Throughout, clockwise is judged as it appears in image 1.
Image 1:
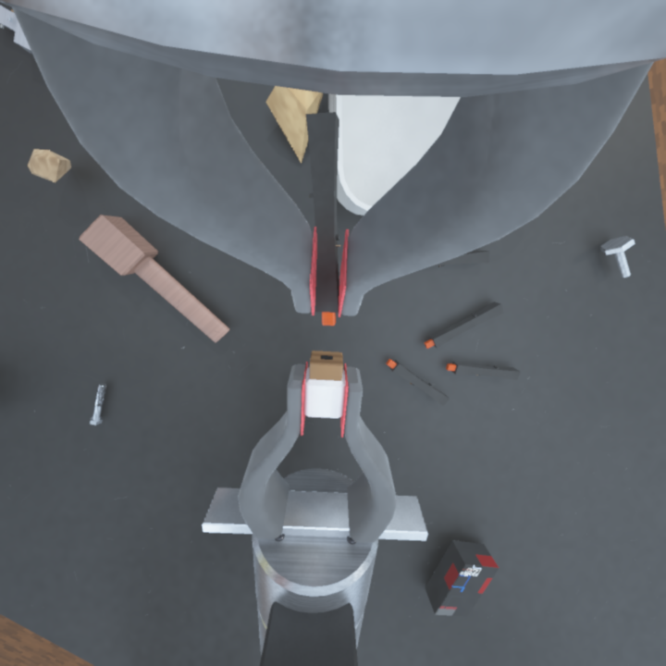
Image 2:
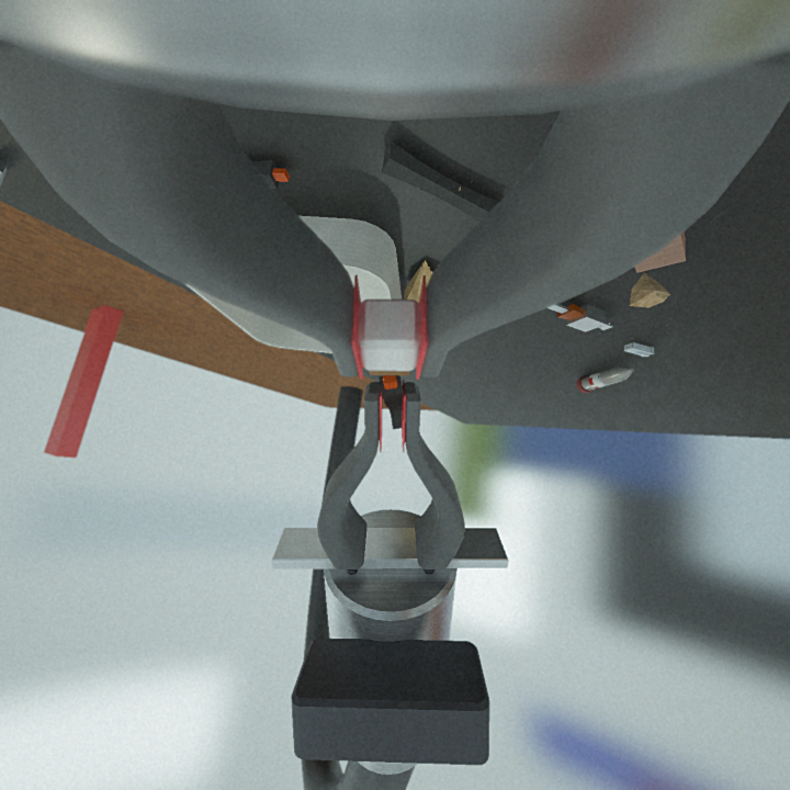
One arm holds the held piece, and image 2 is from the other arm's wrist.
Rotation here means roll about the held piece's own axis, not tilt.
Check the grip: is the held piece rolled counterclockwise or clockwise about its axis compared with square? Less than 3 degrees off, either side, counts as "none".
clockwise
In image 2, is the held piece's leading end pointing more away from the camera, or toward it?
toward
